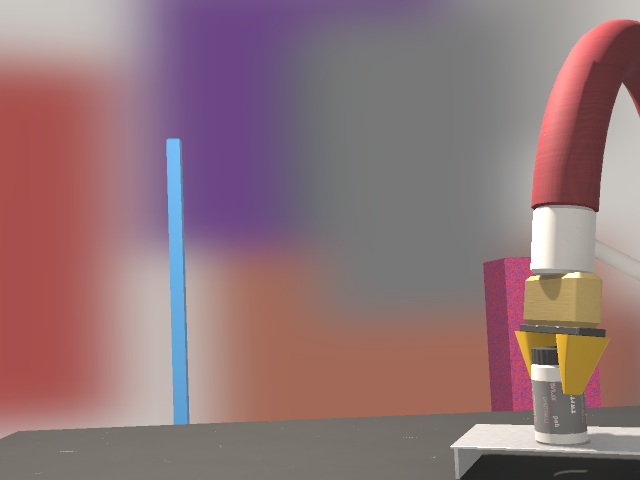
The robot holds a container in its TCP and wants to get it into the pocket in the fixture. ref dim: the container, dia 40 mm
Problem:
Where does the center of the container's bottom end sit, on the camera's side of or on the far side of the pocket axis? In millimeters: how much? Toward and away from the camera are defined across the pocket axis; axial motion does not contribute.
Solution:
Can't tell exactly from this view: probably between 20.0 mm to the camera's side and 2.0 mm to the camera's side. A closer look or another angle would help.
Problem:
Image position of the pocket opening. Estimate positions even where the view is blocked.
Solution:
[564, 440]
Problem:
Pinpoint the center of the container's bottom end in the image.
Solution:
[561, 441]
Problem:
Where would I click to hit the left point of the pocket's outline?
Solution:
[536, 440]
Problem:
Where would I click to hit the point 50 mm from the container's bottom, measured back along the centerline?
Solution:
[557, 378]
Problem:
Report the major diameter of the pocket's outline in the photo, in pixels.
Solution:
55 px
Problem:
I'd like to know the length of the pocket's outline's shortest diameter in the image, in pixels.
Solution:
10 px
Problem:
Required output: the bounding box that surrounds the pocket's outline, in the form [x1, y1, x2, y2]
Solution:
[536, 436, 591, 445]
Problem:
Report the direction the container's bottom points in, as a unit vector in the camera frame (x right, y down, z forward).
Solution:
[0.04, 1.00, -0.08]
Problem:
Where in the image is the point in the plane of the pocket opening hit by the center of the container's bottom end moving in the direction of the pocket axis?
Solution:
[561, 441]
